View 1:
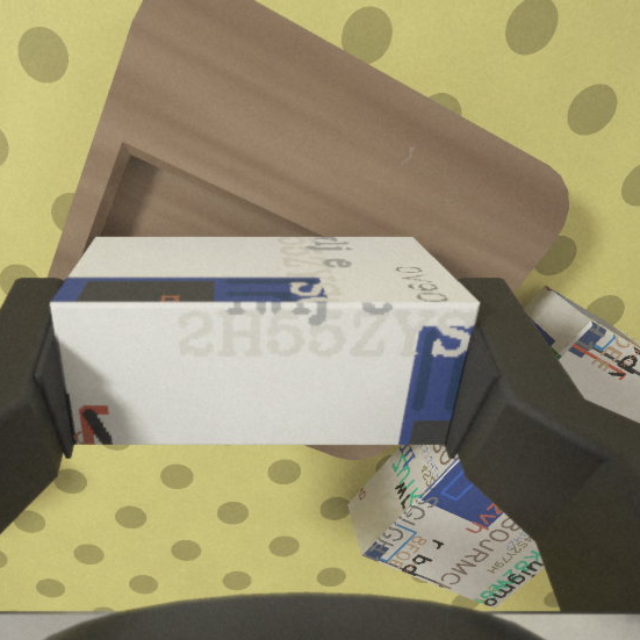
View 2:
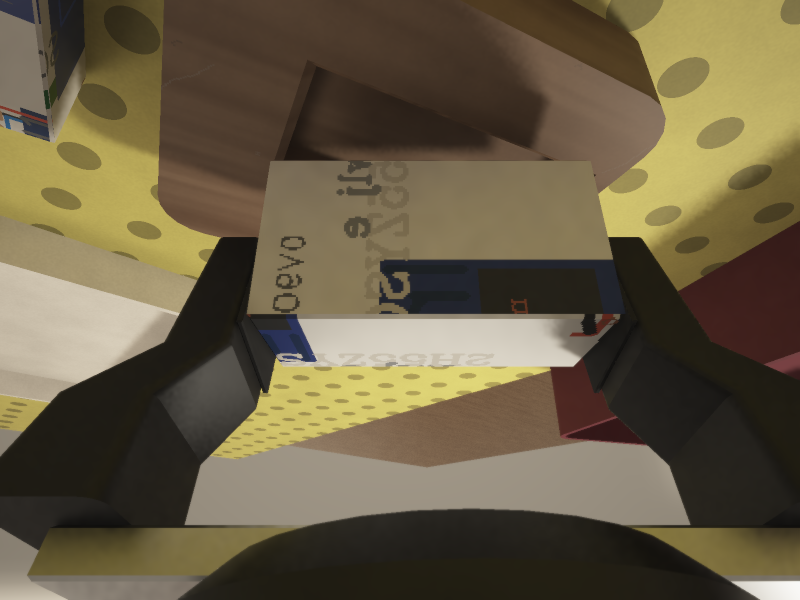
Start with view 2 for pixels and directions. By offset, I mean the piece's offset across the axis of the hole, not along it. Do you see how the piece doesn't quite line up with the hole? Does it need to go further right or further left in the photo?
It needs to go further right.
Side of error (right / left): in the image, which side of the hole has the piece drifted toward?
Left
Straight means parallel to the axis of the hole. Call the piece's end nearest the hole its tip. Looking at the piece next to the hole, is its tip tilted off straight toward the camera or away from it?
Its tip is tilted off toward the camera.
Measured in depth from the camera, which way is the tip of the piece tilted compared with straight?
Toward the camera
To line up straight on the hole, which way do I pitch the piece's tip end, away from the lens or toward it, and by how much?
Away from the lens, 2°
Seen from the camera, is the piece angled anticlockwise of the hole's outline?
Yes
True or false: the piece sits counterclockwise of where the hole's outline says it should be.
True.
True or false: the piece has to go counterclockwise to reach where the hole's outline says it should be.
False.
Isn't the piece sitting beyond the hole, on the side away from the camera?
No
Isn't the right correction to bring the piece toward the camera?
No
